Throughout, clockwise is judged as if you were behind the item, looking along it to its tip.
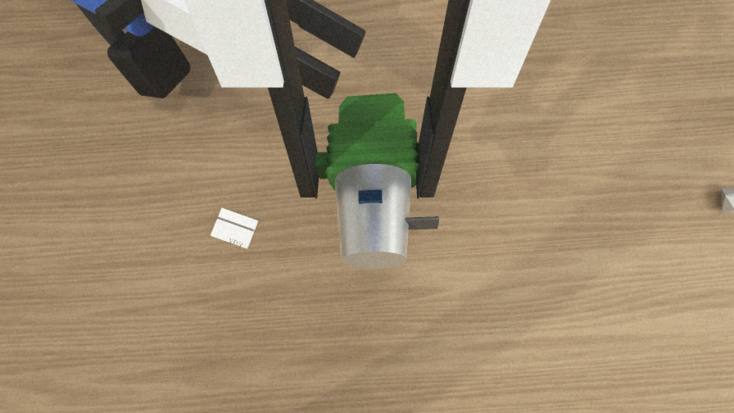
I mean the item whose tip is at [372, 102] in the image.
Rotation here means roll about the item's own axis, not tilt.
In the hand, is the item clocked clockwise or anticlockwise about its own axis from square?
Anticlockwise
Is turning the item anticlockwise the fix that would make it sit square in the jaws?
No
